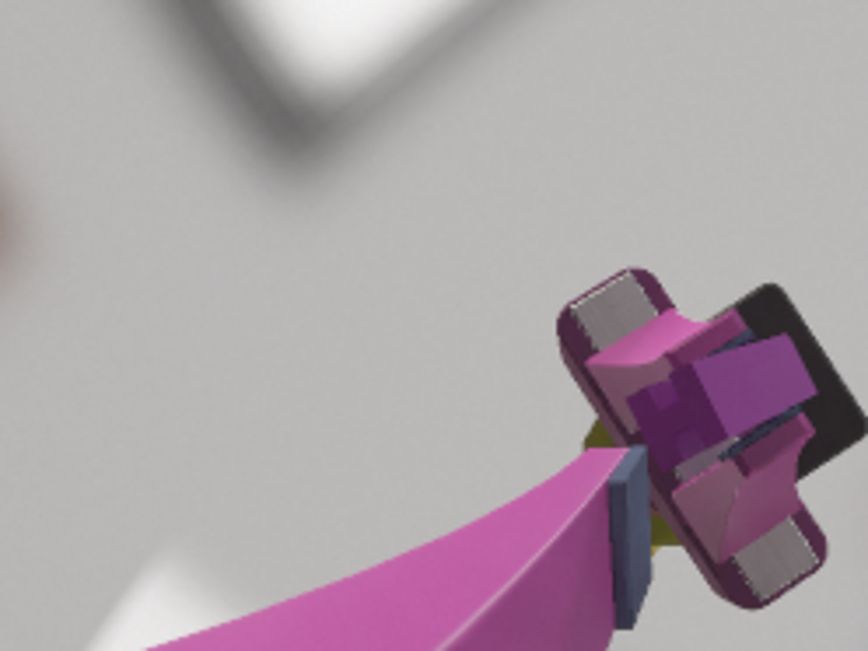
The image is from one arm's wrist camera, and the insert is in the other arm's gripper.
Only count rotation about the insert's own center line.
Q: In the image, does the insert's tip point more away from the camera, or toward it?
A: toward
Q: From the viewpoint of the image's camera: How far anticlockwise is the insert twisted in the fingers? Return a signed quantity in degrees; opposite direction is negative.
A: -5.9
